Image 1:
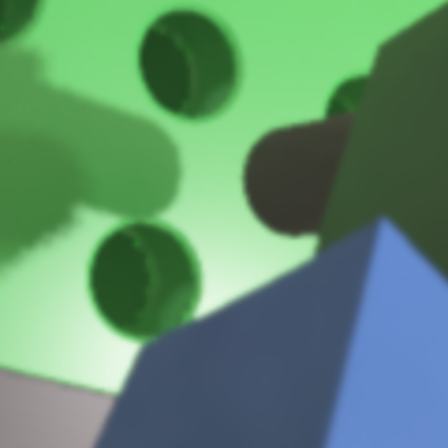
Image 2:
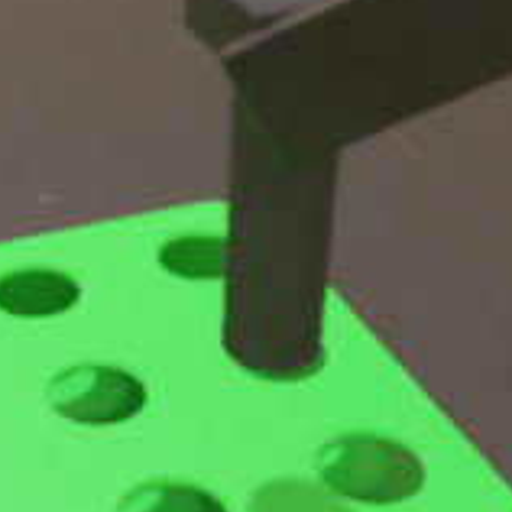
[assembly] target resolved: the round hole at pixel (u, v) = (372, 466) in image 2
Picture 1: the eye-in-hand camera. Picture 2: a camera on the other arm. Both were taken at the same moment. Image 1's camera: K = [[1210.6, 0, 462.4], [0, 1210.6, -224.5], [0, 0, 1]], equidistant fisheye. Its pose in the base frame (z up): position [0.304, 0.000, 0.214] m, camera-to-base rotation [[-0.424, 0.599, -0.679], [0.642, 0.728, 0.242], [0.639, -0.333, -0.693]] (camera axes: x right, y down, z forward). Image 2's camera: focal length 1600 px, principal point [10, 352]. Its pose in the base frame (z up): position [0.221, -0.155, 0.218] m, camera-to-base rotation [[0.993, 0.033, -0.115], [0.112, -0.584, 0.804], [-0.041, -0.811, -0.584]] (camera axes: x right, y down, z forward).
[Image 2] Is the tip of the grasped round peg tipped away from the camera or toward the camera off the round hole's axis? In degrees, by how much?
0°
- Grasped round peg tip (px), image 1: [291, 181]
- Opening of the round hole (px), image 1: [145, 280]
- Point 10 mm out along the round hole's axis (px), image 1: [173, 281]
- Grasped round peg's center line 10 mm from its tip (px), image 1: [328, 177]
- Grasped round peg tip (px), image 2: [271, 342]
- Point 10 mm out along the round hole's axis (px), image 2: [377, 421]
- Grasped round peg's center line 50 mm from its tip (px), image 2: [289, 73]
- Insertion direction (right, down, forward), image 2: [0.04, 0.81, 0.58]
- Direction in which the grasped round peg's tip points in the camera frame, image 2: [0.04, 0.81, 0.58]
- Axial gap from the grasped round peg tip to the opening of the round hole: 25.9 mm
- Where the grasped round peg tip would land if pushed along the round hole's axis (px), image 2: [263, 460]
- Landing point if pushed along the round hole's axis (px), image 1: [209, 191]
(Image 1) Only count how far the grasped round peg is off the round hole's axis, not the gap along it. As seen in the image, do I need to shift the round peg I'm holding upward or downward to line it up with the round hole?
downward
